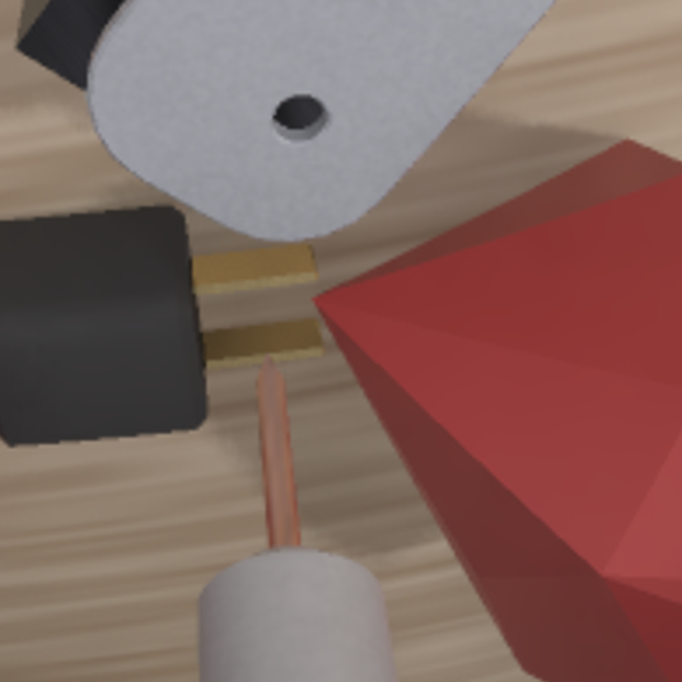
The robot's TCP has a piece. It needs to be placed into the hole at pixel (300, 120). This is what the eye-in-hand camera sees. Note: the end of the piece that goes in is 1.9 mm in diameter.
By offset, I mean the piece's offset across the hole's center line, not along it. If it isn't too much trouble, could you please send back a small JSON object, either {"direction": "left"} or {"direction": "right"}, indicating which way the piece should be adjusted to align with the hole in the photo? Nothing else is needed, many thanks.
{"direction": "right"}
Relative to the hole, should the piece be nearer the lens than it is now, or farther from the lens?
Nearer
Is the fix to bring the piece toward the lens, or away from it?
Toward the lens, 6.1 mm.
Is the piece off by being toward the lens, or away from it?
Away from the lens, 6.1 mm.
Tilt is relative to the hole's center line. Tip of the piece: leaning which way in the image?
Right
